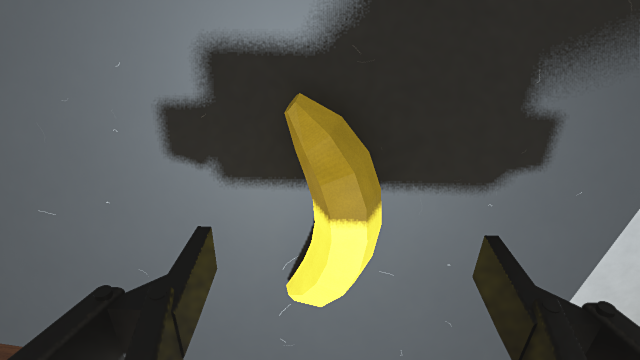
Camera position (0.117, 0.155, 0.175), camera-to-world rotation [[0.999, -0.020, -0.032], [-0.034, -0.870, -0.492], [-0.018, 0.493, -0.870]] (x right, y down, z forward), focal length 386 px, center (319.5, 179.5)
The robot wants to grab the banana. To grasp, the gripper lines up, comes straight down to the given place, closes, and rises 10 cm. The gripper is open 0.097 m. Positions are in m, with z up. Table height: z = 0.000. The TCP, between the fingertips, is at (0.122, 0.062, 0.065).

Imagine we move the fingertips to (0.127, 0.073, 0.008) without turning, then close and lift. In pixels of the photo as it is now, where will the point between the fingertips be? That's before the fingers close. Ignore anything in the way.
(352, 156)

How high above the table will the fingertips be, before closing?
0.008 m

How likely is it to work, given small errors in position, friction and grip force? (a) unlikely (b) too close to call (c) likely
c
